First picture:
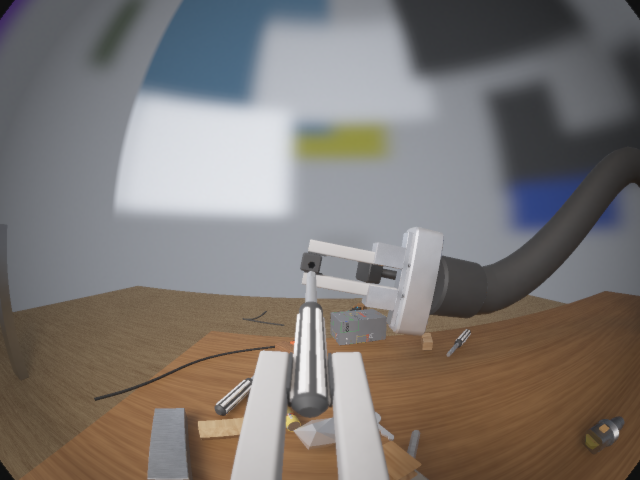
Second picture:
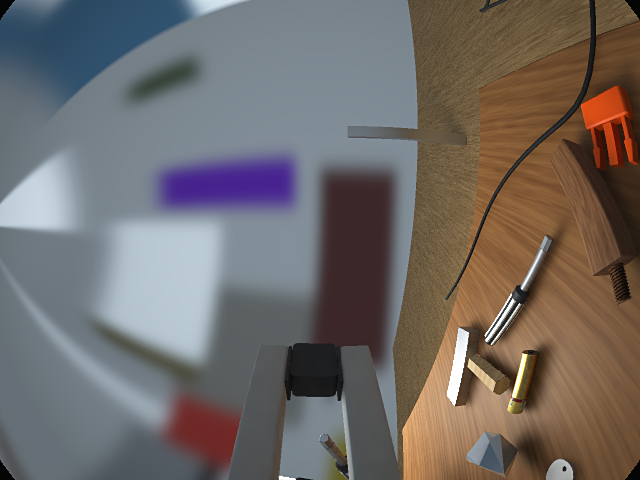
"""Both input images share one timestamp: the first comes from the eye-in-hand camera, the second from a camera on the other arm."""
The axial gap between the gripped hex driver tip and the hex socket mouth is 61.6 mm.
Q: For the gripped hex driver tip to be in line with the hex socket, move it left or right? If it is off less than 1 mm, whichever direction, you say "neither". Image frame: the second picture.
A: left
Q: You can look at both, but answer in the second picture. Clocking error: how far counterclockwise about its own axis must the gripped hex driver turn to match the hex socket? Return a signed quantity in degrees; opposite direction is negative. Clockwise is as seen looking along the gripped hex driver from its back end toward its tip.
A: 6.2
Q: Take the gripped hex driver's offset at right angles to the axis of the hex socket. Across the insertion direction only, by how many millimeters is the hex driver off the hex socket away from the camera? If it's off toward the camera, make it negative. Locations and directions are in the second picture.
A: +1.8 mm
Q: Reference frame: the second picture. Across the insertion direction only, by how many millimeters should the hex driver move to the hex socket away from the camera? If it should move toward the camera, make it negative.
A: -1.8 mm
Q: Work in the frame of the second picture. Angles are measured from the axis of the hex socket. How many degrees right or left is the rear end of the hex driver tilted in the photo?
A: 19.7° right.
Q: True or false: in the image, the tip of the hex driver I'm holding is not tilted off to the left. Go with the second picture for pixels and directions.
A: False
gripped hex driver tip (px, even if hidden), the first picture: (311, 274)
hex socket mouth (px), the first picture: (311, 265)
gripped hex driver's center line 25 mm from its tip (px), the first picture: (311, 290)
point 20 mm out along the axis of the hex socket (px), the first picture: (312, 266)
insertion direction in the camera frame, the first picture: [-0.07, 0.04, 1.00]
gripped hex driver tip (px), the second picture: (323, 438)
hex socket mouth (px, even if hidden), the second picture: (318, 383)
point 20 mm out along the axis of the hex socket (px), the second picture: (318, 406)
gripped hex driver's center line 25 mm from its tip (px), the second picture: (334, 451)
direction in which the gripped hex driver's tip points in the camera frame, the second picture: [-0.32, -0.91, -0.24]
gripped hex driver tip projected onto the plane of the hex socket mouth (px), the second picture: (327, 381)
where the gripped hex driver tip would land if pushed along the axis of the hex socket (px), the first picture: (309, 268)
